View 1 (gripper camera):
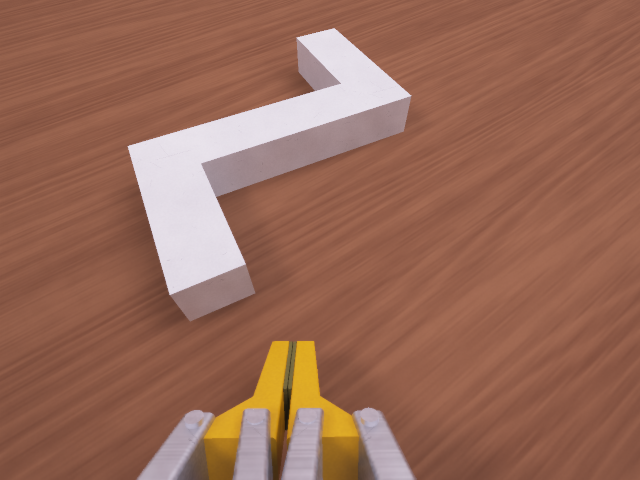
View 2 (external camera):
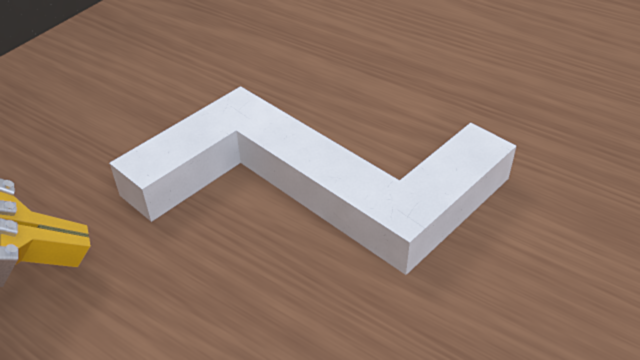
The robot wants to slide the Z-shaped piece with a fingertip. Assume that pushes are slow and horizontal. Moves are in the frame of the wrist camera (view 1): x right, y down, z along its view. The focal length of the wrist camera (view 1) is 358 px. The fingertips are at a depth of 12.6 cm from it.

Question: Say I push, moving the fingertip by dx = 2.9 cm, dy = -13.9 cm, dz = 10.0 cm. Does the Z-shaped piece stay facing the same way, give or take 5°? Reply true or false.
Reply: false

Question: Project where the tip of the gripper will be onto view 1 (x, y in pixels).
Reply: (351, 85)
